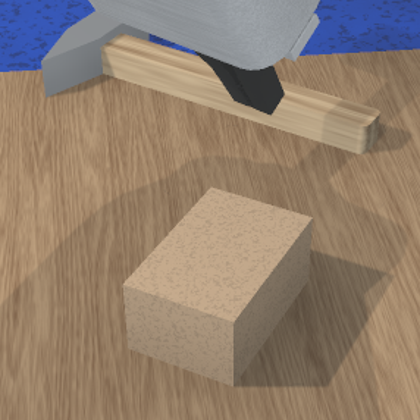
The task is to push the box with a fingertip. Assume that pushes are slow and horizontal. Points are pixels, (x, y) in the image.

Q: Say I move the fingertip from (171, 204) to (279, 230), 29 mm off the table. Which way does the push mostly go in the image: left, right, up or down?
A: right

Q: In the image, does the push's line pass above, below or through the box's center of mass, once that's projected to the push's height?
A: Above it

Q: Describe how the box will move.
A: It slides, and turns clockwise by about 45° (seen from above).
